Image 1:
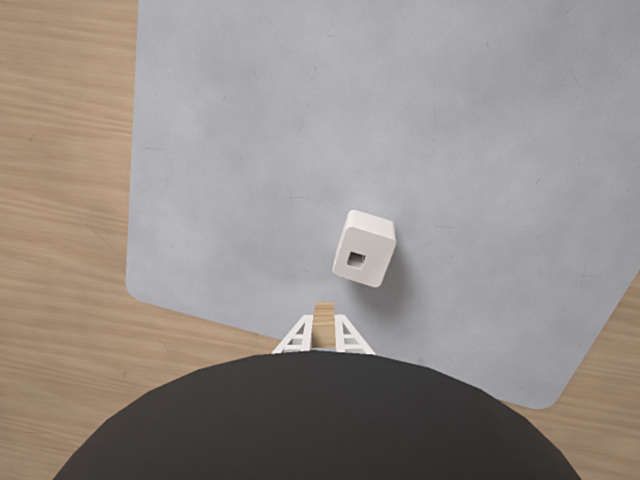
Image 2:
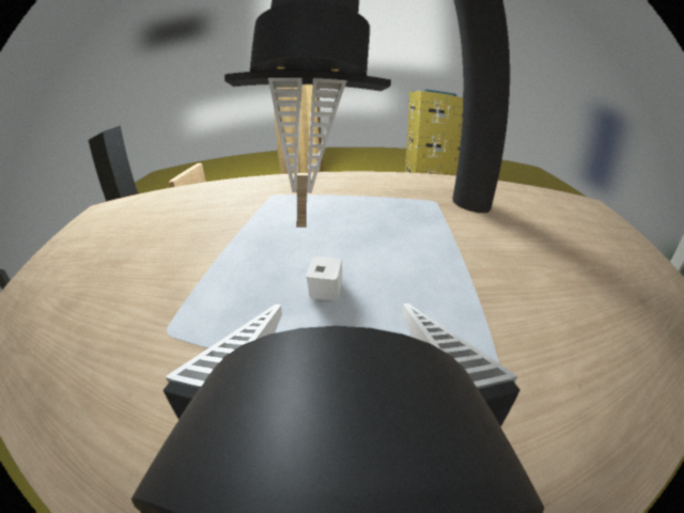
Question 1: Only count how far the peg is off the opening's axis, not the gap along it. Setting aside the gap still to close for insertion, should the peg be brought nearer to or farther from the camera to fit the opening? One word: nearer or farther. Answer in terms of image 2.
farther
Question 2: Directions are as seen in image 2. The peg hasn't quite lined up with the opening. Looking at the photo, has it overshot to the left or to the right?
It has overshot to the left.
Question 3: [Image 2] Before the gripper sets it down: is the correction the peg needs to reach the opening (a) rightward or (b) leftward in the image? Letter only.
a
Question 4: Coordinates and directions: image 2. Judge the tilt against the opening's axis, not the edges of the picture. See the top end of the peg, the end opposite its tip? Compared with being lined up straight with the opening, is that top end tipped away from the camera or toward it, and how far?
Away from the camera, 21 degrees.
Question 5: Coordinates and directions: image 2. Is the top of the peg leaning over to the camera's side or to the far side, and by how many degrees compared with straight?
To the far side, 21 degrees.
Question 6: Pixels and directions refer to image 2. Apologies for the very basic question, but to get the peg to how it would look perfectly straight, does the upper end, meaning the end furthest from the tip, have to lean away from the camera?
No
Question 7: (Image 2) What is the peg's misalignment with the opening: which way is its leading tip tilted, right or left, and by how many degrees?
Left, 7 degrees
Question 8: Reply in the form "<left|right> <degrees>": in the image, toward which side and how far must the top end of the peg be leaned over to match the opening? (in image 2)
left 7
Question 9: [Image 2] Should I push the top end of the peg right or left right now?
Left
